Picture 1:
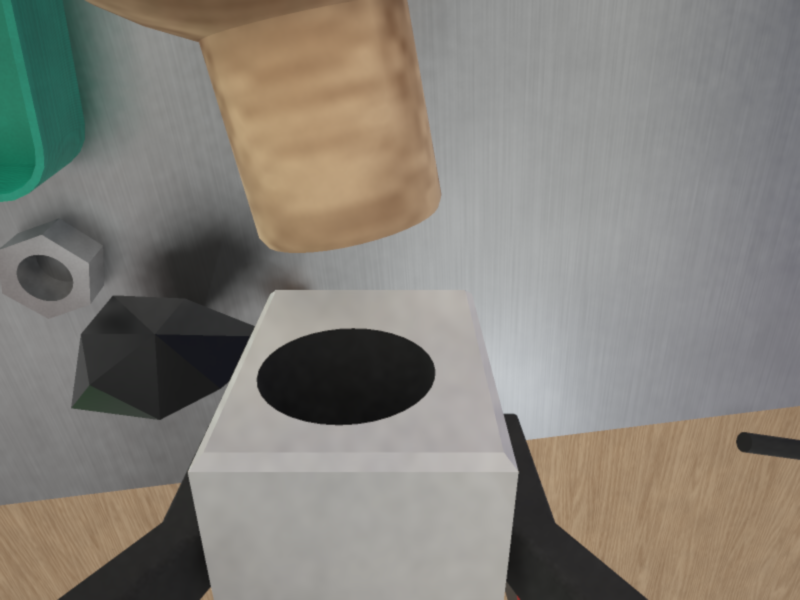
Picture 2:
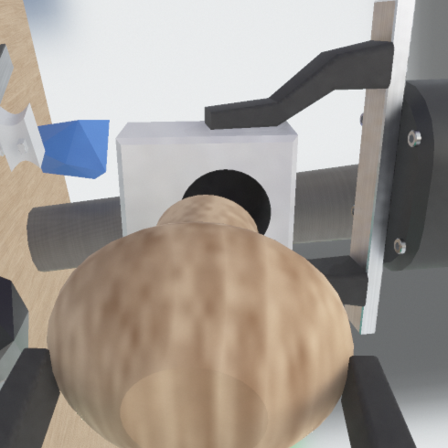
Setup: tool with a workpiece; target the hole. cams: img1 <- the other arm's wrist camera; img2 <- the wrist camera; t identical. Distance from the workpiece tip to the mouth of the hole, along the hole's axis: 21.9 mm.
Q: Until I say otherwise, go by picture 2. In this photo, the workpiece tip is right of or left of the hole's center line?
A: Left
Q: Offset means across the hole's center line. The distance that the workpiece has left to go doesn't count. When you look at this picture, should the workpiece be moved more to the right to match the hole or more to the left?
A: right
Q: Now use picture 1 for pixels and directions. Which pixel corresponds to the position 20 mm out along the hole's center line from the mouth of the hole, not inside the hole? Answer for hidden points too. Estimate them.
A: [341, 246]
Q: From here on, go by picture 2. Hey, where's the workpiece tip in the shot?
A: [206, 238]
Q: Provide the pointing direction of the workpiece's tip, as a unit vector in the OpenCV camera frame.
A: [0.06, -0.55, 0.83]
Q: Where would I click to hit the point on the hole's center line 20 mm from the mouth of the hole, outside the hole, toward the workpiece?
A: [227, 239]
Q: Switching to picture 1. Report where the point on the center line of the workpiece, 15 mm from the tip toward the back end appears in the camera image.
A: [326, 113]
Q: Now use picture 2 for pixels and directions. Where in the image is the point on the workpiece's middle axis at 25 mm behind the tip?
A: [202, 301]
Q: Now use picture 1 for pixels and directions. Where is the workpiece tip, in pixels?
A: [352, 220]
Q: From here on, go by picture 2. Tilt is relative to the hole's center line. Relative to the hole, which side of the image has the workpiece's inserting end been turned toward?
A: Right
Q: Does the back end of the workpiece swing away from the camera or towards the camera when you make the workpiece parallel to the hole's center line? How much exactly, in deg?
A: 11 deg towards
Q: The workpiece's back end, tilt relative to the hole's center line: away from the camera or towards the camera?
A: Away
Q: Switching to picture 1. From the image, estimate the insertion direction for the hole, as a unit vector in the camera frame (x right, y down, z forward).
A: [0.00, 0.90, 0.44]
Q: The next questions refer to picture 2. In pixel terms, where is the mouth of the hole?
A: [225, 214]
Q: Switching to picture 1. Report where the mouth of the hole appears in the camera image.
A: [347, 370]
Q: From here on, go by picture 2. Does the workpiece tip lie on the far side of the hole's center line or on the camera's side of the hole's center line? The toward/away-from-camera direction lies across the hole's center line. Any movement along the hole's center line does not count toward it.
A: Camera's side
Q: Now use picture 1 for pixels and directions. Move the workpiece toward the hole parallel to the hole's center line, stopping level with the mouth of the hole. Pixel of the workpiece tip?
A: [356, 351]
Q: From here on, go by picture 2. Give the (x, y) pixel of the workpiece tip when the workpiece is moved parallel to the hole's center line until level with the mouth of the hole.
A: [206, 210]
